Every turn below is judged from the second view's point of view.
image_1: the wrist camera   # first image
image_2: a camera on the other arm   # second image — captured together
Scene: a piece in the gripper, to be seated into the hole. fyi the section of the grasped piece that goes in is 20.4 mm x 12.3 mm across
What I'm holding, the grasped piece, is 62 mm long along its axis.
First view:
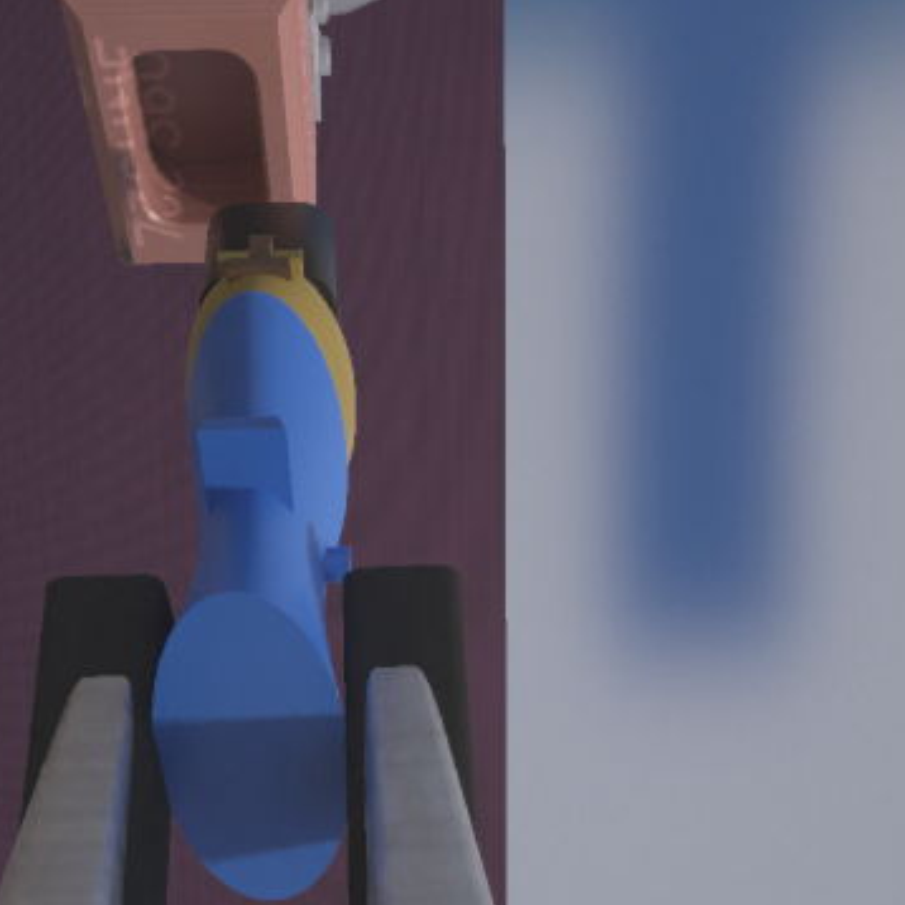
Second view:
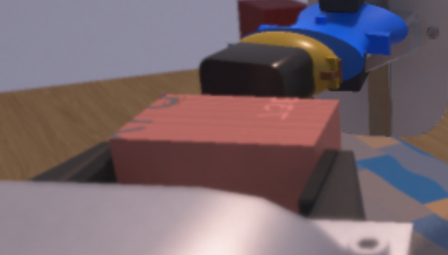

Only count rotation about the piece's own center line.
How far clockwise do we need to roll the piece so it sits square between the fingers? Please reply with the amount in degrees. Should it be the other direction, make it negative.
0
